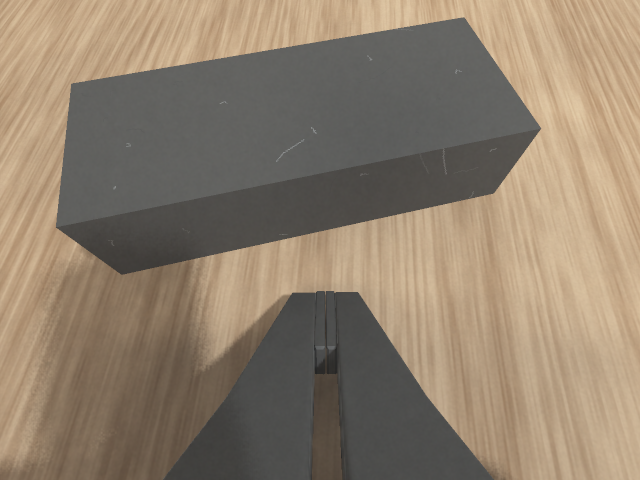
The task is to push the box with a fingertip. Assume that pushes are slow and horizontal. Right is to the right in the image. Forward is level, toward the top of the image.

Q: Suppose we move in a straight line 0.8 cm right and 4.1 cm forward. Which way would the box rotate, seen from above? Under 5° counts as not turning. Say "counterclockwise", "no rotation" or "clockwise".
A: counterclockwise

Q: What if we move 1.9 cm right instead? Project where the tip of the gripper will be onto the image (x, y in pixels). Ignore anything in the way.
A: [396, 301]

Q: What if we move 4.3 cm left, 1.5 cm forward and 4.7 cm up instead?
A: [71, 134]

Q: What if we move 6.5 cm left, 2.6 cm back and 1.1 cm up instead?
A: [16, 406]

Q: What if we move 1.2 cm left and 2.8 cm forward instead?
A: [286, 212]

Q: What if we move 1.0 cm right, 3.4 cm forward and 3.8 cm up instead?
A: [371, 96]
